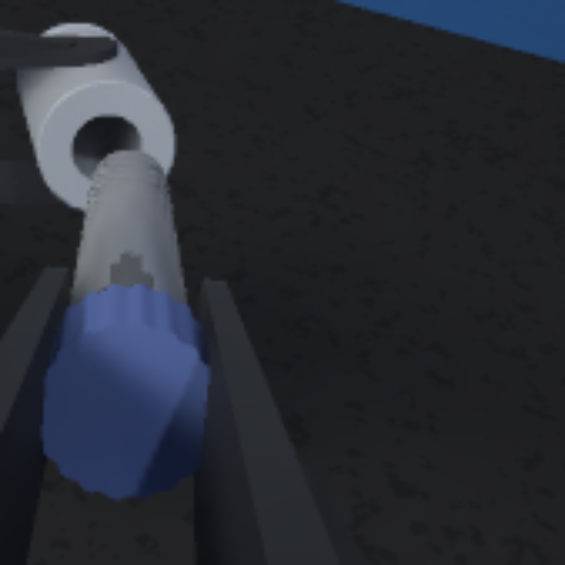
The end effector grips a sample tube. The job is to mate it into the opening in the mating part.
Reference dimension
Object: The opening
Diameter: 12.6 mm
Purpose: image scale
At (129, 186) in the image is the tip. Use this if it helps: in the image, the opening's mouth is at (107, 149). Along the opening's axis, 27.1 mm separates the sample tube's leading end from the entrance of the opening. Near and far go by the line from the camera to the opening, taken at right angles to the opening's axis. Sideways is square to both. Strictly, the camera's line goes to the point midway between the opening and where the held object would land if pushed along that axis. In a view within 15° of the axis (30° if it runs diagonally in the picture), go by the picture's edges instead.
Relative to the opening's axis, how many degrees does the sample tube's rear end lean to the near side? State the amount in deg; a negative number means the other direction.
11.8
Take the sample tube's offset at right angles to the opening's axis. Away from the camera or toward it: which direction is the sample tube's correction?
Away from the camera.
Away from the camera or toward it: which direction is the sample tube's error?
Toward the camera.
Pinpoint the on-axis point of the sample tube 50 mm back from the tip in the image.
(129, 274)
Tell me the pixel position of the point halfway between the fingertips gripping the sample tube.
(132, 321)
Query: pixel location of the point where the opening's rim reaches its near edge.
(93, 117)
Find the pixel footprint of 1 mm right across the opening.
5.7
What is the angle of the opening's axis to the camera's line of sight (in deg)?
20.0 deg
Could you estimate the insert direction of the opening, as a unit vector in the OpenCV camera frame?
[-0.20, -0.36, 0.91]
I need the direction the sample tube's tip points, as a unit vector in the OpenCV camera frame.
[-0.05, -0.22, 0.97]
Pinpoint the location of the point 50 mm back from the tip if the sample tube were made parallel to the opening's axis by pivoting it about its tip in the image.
(197, 335)
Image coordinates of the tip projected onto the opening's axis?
(131, 204)
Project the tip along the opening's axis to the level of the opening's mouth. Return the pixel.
(104, 133)
